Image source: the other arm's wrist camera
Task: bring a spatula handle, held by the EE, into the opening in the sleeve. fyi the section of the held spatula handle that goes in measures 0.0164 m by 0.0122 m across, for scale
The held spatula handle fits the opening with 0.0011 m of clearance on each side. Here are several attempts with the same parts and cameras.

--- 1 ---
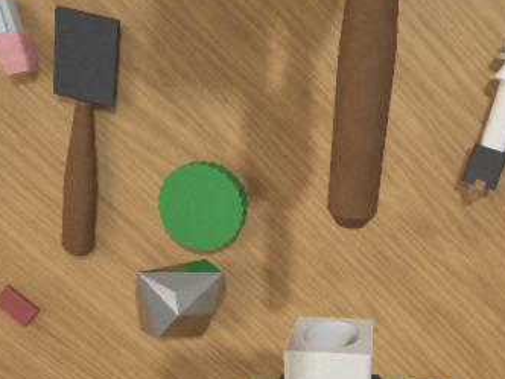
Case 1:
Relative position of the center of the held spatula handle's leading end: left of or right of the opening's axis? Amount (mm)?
4.5 mm right
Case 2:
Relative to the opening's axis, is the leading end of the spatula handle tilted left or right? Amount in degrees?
4 degrees left
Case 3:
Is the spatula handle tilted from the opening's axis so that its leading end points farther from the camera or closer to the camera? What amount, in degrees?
14 degrees farther
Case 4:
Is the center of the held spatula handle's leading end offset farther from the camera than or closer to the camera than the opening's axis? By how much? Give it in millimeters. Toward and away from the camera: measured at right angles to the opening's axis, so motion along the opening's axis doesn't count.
2.6 mm farther
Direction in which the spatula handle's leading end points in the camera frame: [-0.07, 0.85, 0.53]

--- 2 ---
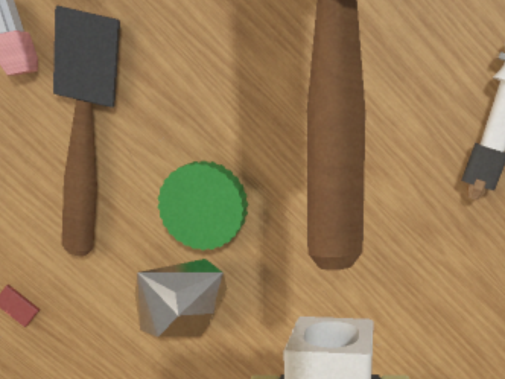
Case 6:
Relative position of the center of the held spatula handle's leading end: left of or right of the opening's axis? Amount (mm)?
0.8 mm right
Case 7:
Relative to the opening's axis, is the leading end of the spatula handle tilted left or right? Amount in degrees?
0 degrees
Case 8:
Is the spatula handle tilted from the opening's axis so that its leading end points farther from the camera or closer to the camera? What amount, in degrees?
4 degrees closer
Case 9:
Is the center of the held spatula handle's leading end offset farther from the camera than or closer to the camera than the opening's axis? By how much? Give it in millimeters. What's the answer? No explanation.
10.2 mm farther
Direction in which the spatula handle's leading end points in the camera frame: [0.00, 0.97, 0.24]

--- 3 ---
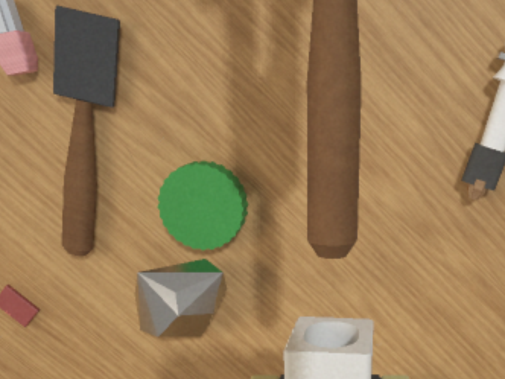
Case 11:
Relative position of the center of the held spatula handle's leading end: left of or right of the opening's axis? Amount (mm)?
0.0 mm
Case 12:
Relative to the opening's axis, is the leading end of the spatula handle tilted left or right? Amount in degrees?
0 degrees
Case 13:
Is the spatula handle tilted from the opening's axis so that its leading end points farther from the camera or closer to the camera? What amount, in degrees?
0 degrees
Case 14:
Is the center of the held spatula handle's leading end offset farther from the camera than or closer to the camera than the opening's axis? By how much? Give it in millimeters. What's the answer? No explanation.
0.0 mm
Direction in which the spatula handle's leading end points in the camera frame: [-0.01, 0.95, 0.31]
